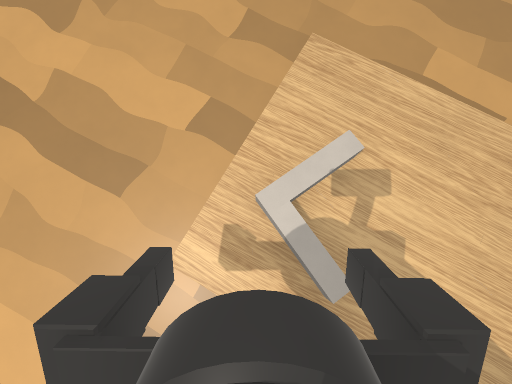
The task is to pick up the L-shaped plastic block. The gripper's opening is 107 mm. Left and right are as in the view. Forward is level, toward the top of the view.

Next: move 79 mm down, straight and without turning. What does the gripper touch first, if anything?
The L-shaped plastic block
